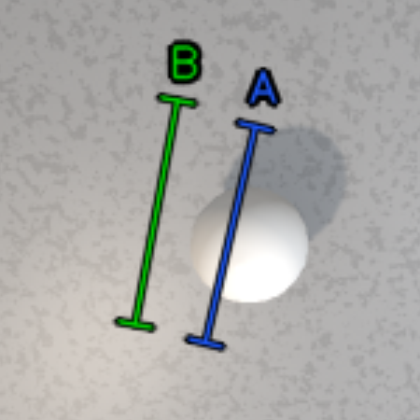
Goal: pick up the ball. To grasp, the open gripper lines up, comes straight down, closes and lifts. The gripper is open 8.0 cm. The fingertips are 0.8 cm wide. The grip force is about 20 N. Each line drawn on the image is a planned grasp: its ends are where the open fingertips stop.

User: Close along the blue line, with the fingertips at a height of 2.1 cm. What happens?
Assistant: It's held firmly, and lifts cleanly.
